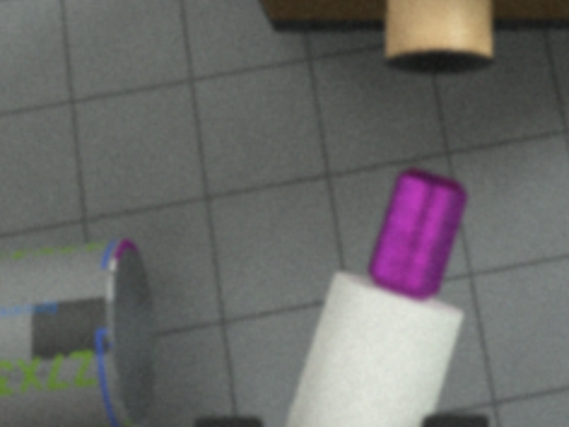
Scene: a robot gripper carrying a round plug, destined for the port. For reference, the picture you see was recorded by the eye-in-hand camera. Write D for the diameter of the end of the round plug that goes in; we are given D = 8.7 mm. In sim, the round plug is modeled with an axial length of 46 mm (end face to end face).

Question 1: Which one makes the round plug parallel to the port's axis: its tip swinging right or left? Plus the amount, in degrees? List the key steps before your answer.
Tip at x=436, y=174
20 mm back along its center line: x=383, y=345
If it were straight, that would be at x=437, y=354
The difference has a component of 55.0 px left
At about 8.94 px/mm, that's 55.0 / 8.94 = 6.2 mm
Its back end leans asin(6.2 / 20) = 18° that way, so its tip points right
So: 18 degrees left
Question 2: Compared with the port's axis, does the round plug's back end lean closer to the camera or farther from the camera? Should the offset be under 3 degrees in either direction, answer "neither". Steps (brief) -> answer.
If it were straight, the round plug would be seen about 81° from end-on
It's seen about 89° from end-on
Its back end leans 89 - 81 = 8° farther from the camera, so its tip points closer to the camera
So: Farther
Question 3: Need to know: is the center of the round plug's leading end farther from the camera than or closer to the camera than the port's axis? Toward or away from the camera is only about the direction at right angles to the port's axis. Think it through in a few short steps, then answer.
Tip at x=436, y=174, port at x=439, y=62
Gap along the axis ≈ 11.9 mm
Pushed straight in, it lands at x=435, y=74
Its miss has a component of 12.0 px farther from the camera
Scale that way ≈ 2.02 px/mm
Offset = 12.0 / 2.02 = 5.9 mm
So: Farther
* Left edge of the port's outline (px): x=399, y=62
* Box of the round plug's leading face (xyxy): [411, 166, 461, 182]
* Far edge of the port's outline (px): x=439, y=71
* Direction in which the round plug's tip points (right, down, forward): [0.30, -0.94, 0.15]
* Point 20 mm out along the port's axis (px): x=440, y=240
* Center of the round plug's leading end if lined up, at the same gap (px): x=440, y=166
